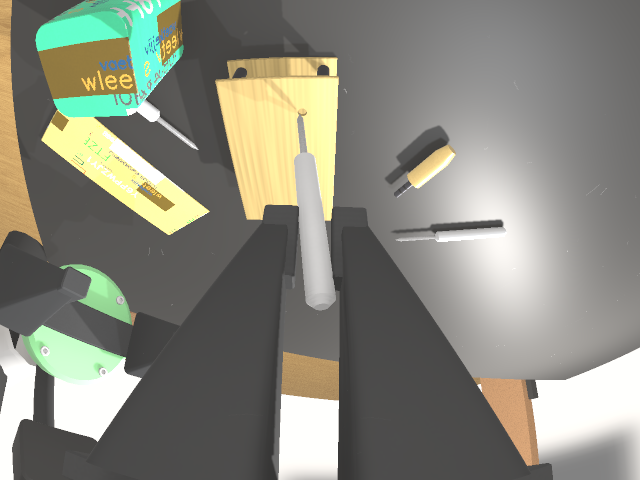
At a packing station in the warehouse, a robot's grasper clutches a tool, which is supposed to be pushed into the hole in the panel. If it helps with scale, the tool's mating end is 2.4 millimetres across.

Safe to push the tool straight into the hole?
Not yet. Swing the tool's tail end 7° left, pivoting on its leading end. Move the tool 0.9 mm right. Then push it straight in.
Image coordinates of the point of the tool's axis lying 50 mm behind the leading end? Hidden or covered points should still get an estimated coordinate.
(310, 210)
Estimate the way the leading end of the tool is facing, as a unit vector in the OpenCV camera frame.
[-0.10, -0.79, 0.60]
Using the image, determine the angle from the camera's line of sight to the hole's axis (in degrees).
32°
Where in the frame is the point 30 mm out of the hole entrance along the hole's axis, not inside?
(296, 161)
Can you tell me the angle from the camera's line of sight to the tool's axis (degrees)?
31°
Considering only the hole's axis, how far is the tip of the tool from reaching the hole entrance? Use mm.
1.2 mm
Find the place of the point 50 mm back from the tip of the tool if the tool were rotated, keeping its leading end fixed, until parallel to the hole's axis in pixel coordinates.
(288, 212)
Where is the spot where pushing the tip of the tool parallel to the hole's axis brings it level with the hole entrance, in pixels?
(299, 112)
